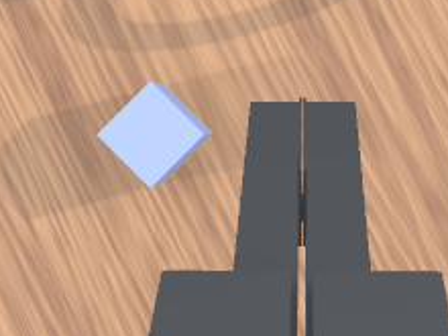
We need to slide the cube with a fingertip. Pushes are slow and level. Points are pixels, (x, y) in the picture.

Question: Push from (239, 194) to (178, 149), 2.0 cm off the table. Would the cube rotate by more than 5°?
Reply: No.
